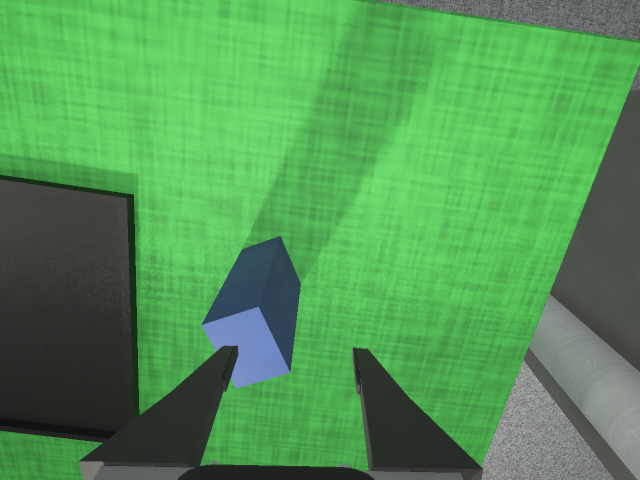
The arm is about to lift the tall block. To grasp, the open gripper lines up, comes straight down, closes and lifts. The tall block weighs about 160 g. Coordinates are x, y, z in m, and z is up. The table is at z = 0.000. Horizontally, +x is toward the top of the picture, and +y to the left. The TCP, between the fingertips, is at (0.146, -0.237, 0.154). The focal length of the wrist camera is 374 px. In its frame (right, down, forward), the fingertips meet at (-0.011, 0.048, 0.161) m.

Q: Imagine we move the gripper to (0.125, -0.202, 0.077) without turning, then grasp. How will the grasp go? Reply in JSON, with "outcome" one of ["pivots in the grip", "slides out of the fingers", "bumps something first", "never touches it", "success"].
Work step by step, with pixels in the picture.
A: Open fingertips: (212, 300) and (288, 301)
Their height above the table: 0.077 m
Way in: clear.
The fingers overlap it by 0.034 m from their tips.
Width at the pads: 0.038 m
Once gripped, the pads press on it about 20° from head-on.
Weight: about 160 g
Center of mass: (261, 300), 0.012 m horizontally from the middle of where it's gripped
The pads can hold that.
Answer: {"outcome": "success"}

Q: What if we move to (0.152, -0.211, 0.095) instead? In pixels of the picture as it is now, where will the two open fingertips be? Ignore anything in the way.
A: (214, 275) and (300, 276)

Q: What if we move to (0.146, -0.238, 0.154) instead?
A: (240, 349) and (354, 352)
